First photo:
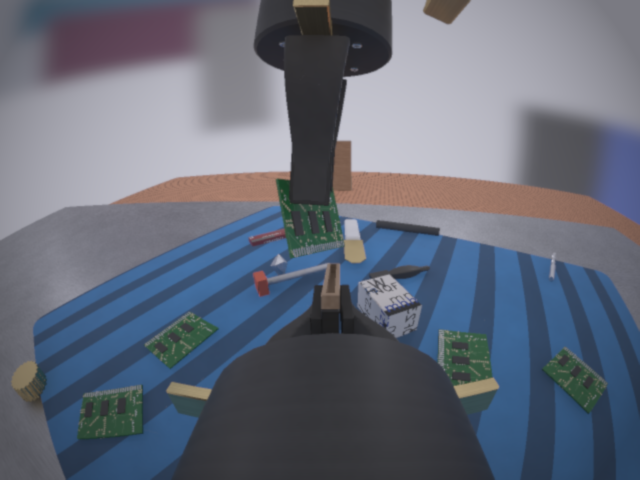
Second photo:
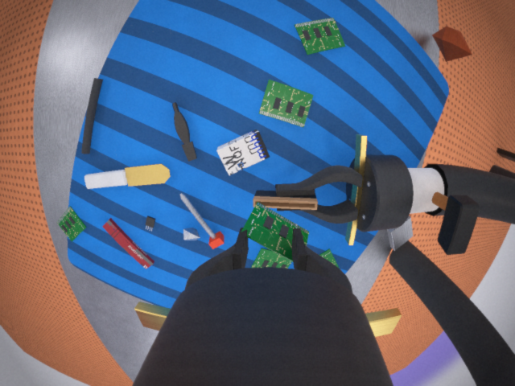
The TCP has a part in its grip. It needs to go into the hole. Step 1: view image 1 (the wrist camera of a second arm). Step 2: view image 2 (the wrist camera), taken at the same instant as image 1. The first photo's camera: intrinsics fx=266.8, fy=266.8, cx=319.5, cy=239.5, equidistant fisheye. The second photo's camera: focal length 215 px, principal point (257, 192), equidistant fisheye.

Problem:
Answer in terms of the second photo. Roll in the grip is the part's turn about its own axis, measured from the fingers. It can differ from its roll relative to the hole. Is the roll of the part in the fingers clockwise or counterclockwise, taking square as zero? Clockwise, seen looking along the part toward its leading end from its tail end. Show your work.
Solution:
Across its leading end, its midline runs from (257, 202) to (308, 231)
Square in the fingers, that would run from (255, 212) to (312, 222)
So it's rolled about 27° clockwise
Answer: Clockwise
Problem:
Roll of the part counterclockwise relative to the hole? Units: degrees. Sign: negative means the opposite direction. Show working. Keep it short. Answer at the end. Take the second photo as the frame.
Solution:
Across its leading end, its midline runs from (257, 202) to (308, 231)
Matched to the hole, that would run from (255, 213) to (313, 221)
So it's rolled about 29° clockwise
Answer: -29
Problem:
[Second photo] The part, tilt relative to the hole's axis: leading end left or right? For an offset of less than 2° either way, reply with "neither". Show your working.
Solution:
Leading end at (283, 217)
30 mm back along its center line: (275, 242)
If it were straight, that would be at (282, 236)
The difference has a component of 6.6 px left
At about 1.37 px/mm, that's 6.6 / 1.37 = 4.8 mm
Its tail end leans asin(4.8 / 30) = 9° that way, so its leading end points right
Answer: Right
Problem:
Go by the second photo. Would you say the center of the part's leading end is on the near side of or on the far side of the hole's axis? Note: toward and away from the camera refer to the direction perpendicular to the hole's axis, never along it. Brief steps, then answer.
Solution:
The second photo: leading end at (283, 217), hole at (285, 204)
The first photo: leading end at (321, 251), hole at (332, 276)
Let g be the gap along the axis, d the offset away from the second photo's camera, and s the offset to the right in the second photo
s ≈ -0.7 mm
In the second photo it looks 10.8 mm out along the axis: 0.42 g + 0.91 d = 10.8
In the first photo it looks 13.2 mm out along the axis: 0.96 g + 0.02 d - 0.29 s = 13.2
Solving: g = 13.4 mm, d = 5.7 mm
Answer: Far side
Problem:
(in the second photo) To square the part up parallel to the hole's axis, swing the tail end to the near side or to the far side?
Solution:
Near side
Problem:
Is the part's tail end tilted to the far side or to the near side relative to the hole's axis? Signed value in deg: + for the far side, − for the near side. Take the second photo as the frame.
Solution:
+11
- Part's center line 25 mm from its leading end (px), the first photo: (312, 206)
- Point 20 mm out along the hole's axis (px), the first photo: (331, 239)
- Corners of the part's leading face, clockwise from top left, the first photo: (290, 258), (342, 246), (344, 246), (293, 258)
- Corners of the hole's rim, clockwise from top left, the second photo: (255, 201), (315, 203), (314, 207), (255, 205)
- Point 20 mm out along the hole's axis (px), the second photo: (284, 215)
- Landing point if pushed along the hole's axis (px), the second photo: (283, 210)
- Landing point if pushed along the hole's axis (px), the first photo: (322, 275)
